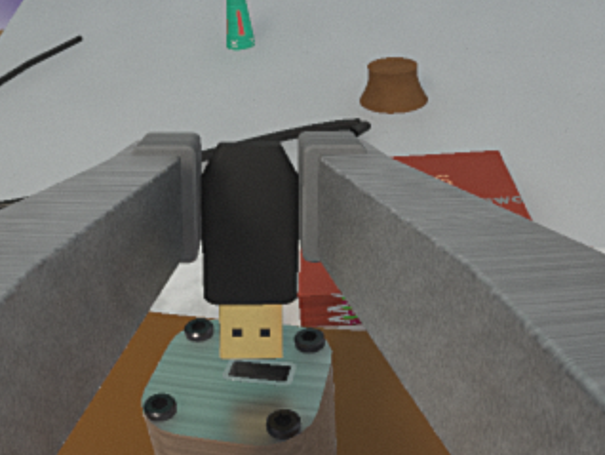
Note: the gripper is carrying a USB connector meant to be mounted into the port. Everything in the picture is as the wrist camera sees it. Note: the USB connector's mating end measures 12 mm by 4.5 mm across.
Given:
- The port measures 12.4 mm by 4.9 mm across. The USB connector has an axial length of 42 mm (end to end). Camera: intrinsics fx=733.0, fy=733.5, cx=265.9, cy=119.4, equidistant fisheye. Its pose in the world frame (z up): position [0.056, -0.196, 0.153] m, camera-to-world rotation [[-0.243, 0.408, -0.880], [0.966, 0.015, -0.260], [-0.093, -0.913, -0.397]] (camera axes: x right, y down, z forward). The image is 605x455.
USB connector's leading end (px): [251, 354]
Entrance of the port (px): [259, 371]
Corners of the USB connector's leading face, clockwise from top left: [220, 349], [281, 348], [282, 358], [220, 359]
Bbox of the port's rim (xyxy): [227, 360, 291, 382]
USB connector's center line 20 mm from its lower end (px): [250, 258]
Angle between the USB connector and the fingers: 90°
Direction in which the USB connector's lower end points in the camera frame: [0.00, 0.99, 0.15]
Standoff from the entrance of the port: 8 mm
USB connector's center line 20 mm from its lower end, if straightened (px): [239, 272]
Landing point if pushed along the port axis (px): [255, 381]

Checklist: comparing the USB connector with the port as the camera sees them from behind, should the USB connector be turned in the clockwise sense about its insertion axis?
Yes

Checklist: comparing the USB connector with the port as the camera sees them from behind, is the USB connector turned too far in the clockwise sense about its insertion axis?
No

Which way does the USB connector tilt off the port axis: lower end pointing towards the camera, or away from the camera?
Towards

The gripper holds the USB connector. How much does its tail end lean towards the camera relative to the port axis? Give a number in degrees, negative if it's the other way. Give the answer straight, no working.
-15

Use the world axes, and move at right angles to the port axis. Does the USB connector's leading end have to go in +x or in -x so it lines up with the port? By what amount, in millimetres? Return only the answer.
3 mm -x

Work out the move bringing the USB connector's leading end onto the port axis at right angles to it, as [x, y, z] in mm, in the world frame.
[-3.0, 0.1, 0.0]

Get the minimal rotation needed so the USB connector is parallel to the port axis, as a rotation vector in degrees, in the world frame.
[1, 16, 0]

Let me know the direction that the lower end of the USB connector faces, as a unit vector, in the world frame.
[0.27, -0.02, -0.96]

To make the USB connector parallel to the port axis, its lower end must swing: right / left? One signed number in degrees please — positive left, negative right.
-7

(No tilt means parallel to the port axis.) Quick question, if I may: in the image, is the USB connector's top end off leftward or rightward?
It is off 7° rightward.

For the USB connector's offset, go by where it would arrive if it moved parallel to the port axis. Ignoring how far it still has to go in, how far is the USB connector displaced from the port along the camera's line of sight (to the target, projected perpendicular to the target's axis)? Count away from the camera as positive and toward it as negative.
-3 mm
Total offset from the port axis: 3 mm
